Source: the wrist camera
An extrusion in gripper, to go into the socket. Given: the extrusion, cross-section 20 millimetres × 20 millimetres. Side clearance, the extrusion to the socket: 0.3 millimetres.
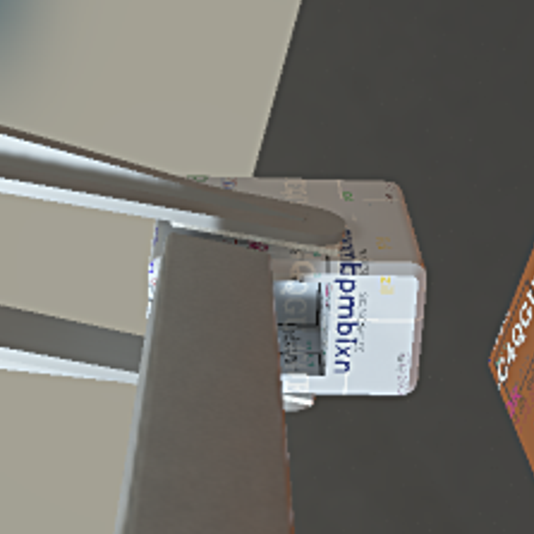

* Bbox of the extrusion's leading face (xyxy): [145, 231, 273, 351]
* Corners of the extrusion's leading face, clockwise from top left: (166, 231), (273, 253), (248, 351), (145, 330)
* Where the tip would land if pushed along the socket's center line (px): (209, 267)
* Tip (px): (208, 292)
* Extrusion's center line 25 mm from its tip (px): (206, 342)
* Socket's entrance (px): (276, 328)

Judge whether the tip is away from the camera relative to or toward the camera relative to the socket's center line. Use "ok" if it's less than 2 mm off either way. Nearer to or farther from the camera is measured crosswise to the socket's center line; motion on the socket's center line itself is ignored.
Toward

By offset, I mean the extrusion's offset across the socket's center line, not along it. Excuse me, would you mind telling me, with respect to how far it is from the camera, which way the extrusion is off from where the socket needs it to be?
Too near the camera
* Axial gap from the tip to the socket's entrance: 11.5 mm

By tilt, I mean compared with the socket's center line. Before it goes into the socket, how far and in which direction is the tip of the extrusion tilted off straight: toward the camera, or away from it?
5° away from the camera

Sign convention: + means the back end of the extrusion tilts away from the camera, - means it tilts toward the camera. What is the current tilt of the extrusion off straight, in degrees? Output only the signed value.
-5
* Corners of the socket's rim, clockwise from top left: (226, 280), (331, 282), (325, 375), (223, 373)

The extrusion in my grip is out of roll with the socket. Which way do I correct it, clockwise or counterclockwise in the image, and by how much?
Counterclockwise, by 11°.

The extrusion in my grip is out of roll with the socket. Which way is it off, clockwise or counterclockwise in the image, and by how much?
Clockwise, by 11°.
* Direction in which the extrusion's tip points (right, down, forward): [0.04, -0.31, 0.95]
